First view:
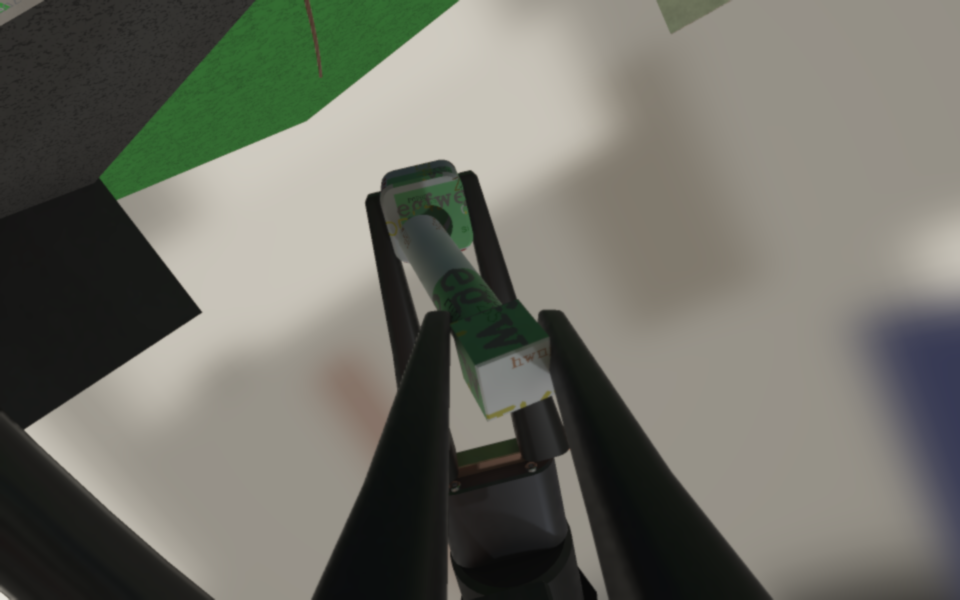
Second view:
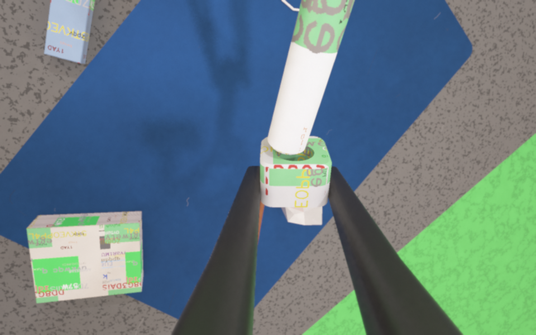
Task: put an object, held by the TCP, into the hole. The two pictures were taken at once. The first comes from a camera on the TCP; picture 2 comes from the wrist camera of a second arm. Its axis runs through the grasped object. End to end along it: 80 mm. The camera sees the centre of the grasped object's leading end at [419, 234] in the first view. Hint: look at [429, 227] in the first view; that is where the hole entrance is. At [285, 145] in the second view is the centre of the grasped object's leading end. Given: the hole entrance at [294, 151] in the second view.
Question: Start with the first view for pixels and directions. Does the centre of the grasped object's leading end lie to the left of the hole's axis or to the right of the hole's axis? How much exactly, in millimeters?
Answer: Left, 3.7 mm
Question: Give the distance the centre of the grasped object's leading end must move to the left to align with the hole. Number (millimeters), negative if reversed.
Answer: -3.7
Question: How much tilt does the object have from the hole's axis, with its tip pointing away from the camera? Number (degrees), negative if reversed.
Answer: -6
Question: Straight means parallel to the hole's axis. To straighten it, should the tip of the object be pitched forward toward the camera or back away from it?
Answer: The tip should be pitched back away from the camera.
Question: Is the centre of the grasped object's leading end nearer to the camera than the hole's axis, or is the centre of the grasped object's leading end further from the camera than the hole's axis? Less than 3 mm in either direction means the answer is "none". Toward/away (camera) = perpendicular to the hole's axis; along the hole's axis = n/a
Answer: none
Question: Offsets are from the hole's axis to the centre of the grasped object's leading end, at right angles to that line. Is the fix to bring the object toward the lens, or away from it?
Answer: Toward the lens, 0.9 mm.
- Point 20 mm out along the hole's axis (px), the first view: [433, 249]
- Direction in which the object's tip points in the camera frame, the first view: [-0.36, -0.50, 0.79]
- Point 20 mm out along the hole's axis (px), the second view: [296, 103]
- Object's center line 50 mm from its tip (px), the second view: [324, 10]
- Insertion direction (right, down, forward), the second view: [0.00, 0.87, 0.49]
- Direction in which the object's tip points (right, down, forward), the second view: [-0.21, 0.78, 0.59]
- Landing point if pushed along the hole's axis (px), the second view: [285, 152]
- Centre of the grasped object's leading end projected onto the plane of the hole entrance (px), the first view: [419, 231]
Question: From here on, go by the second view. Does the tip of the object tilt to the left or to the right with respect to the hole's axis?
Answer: Left
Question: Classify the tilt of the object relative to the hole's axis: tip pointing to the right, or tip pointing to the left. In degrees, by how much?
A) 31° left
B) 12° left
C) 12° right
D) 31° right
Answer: B
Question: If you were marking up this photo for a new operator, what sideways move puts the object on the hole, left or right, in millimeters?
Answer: Right, 3.7 mm
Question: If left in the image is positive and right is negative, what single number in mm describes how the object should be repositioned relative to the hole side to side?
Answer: -3.7 mm
